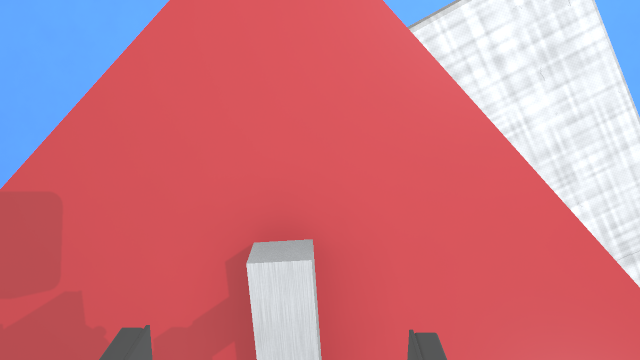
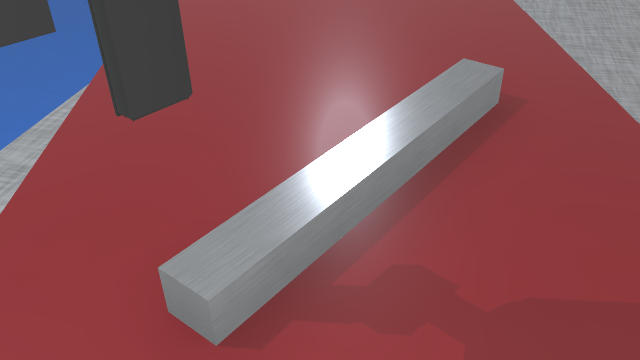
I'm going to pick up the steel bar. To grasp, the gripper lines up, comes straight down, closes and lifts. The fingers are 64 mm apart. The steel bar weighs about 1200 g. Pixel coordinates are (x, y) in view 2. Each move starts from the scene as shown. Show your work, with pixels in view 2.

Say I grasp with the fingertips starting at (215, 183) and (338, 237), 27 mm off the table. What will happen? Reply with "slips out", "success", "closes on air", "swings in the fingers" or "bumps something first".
Way in: clear.
Between the pads: nothing. They close 4 mm short of it.
Answer: closes on air

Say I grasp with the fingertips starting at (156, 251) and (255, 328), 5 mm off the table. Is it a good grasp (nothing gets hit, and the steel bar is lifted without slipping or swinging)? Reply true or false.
Way in: clear.
The fingers overlap it by 19 mm from their tips.
Width at the pads: 27 mm
Once gripped, the pads press on it head-on.
Weight: about 1200 g
Center of mass: (373, 163), 109 mm horizontally from the middle of where it's gripped
That's more twist than the pads can resist.
Answer: false

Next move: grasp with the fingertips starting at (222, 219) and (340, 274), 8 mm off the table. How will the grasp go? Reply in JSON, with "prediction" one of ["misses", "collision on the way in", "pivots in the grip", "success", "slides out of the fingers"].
Way in: clear.
The fingers overlap it by 15 mm from their tips.
Width at the pads: 28 mm
Once gripped, the pads press on it head-on.
Weight: about 1200 g
Center of mass: (373, 163), 73 mm horizontally from the middle of where it's gripped
That's more twist than the pads can resist.
Answer: {"prediction": "pivots in the grip"}
